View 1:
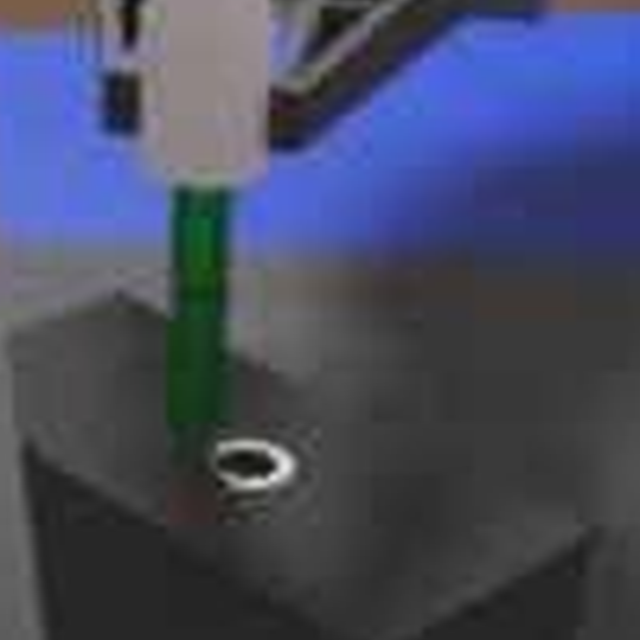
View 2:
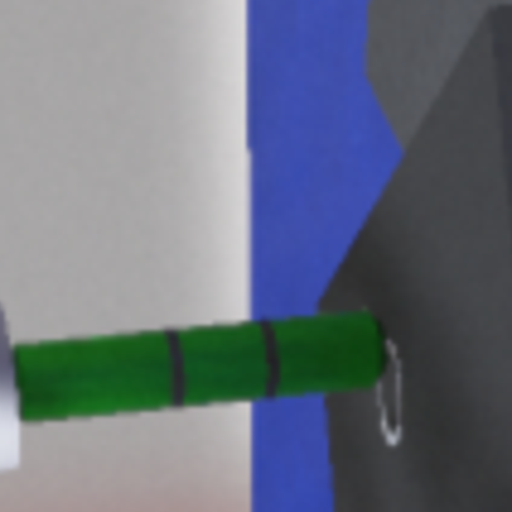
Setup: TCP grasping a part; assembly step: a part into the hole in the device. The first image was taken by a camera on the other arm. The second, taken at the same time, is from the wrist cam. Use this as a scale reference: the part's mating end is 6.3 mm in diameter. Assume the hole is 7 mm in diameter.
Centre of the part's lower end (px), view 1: (194, 434)
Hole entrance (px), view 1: (249, 463)
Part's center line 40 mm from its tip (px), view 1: (205, 73)
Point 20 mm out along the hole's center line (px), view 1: (261, 294)
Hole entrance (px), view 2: (390, 392)
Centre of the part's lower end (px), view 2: (379, 348)
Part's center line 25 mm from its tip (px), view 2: (70, 378)
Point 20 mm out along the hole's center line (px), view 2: (150, 410)
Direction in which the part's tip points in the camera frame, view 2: [0.99, -0.12, 0.11]
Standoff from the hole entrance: 1.8 mm
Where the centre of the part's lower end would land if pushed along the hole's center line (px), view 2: (402, 346)
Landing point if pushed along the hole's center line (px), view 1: (193, 449)

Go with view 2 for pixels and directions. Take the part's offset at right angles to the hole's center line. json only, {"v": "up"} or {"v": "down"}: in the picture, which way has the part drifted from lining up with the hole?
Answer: {"v": "up"}

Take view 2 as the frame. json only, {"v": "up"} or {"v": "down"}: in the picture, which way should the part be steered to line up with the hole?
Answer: {"v": "down"}

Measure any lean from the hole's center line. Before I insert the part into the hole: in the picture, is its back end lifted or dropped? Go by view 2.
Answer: Dropped

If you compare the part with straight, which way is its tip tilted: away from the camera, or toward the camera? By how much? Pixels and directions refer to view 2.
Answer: Away from the camera, 5 degrees

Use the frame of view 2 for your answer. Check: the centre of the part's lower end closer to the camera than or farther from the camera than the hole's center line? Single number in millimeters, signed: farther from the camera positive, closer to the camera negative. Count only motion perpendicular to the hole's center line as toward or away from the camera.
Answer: -5.2

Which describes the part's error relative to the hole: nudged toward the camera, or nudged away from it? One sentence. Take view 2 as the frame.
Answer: It's nudged toward the camera.
